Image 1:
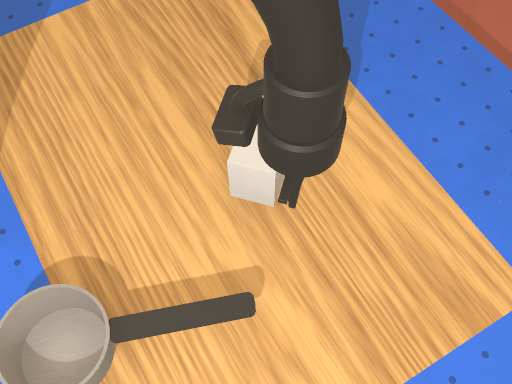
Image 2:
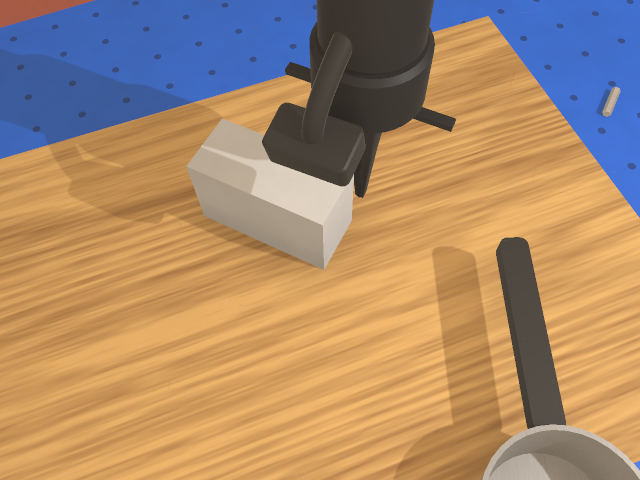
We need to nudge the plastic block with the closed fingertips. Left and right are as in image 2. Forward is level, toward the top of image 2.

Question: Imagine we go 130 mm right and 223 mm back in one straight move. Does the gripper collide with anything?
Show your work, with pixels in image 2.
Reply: Path of the gripper's tip: (360, 194) to (556, 459)
Height above the table: 13 mm to 13 mm
After 195 mm, a finger hits the pan at (523, 366).
Answer: Yes.
